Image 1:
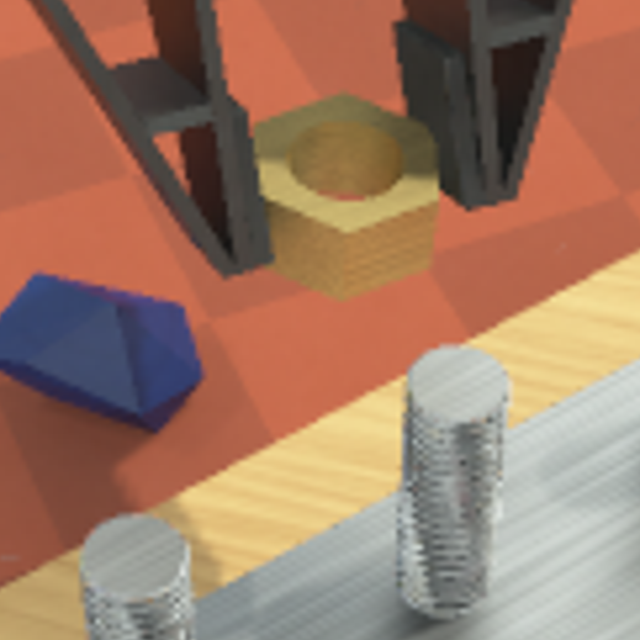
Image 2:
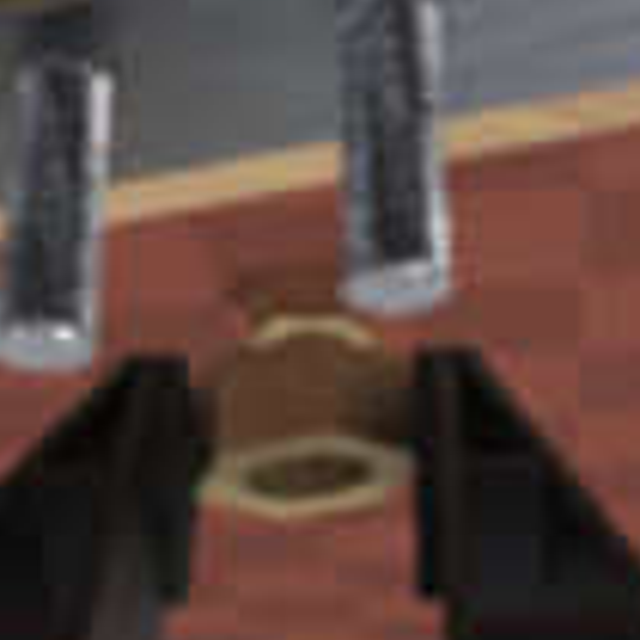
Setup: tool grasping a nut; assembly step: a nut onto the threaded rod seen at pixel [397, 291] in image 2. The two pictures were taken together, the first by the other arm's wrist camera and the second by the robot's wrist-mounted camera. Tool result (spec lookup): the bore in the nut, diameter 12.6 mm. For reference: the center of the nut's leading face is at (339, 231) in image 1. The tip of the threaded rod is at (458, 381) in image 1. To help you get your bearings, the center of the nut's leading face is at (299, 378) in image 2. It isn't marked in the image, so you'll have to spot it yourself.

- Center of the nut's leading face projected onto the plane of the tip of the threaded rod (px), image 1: (337, 326)
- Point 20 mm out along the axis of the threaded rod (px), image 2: (404, 466)
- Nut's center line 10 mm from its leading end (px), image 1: (346, 161)
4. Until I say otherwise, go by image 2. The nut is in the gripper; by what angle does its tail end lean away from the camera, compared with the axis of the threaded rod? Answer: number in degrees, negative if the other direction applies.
0
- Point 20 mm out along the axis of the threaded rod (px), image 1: (467, 253)
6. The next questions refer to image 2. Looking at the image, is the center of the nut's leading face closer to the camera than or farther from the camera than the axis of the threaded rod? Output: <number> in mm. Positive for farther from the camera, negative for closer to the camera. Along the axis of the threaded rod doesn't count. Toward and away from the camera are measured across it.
-12
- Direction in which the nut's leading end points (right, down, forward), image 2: [-0.11, -0.89, 0.44]
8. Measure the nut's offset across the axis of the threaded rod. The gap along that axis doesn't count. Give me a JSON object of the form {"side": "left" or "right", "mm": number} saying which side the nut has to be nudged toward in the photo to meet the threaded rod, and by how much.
{"side": "right", "mm": 10}
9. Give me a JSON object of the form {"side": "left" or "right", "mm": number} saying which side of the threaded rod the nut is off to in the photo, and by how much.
{"side": "left", "mm": 10}
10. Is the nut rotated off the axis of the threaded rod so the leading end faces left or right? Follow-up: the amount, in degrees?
4 degrees left
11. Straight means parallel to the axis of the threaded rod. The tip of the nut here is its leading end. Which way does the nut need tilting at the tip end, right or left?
Right
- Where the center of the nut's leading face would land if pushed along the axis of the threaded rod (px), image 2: (298, 241)
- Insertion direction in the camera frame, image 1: [0.03, 0.63, 0.78]
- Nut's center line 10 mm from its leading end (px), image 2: (306, 476)
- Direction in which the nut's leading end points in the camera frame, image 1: [-0.03, 0.64, 0.76]
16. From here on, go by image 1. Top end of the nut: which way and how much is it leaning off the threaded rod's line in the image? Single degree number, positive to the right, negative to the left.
3°
